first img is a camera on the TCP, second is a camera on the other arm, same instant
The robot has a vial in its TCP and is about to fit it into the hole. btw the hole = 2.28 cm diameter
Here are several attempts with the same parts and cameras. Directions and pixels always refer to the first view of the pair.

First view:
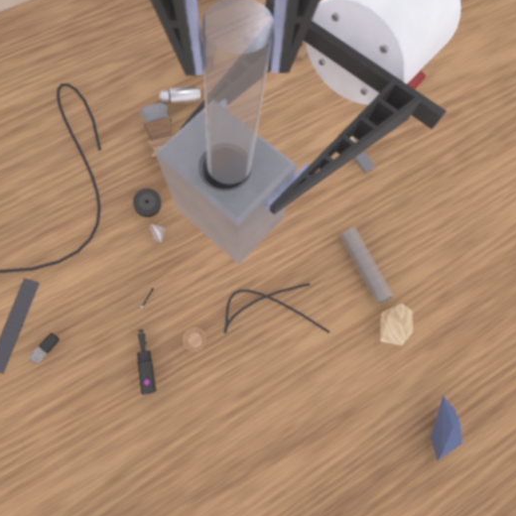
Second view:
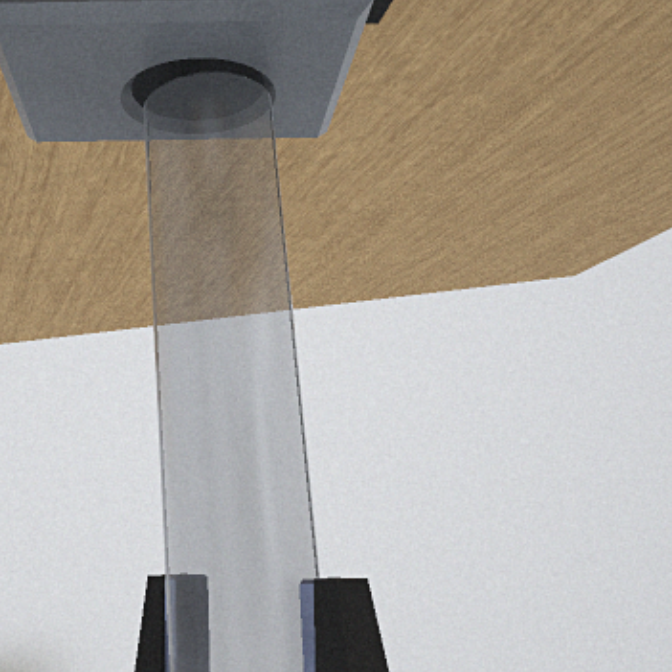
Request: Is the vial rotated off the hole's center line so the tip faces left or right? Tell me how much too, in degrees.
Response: 3 degrees left

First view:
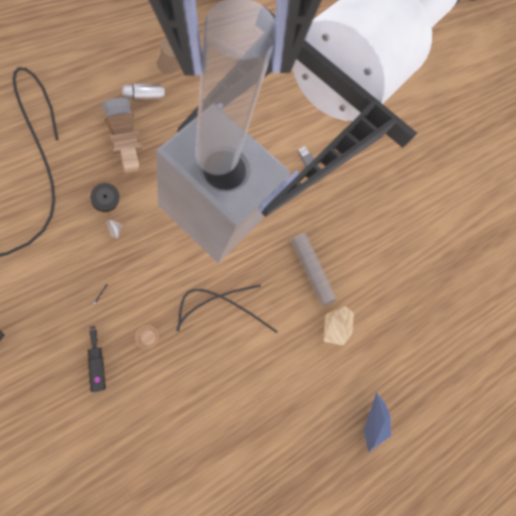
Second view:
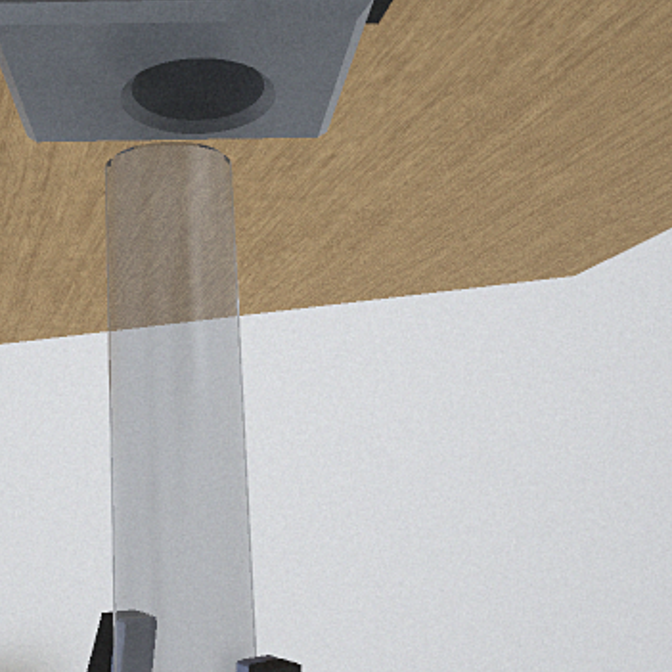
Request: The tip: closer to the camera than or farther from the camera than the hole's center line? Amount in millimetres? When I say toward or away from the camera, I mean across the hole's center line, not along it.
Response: 0.7 mm farther
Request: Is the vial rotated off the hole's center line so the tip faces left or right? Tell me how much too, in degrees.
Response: 1 degree right

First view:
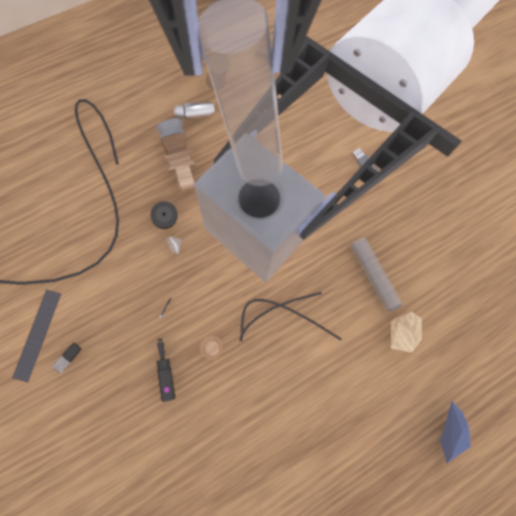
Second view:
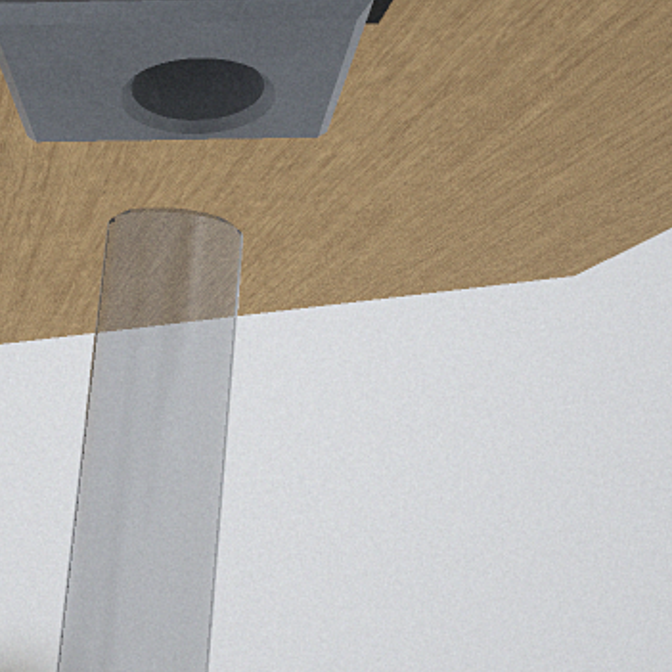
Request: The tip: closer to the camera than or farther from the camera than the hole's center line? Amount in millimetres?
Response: 5.9 mm farther
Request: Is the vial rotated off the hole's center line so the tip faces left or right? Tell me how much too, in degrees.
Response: 7 degrees right
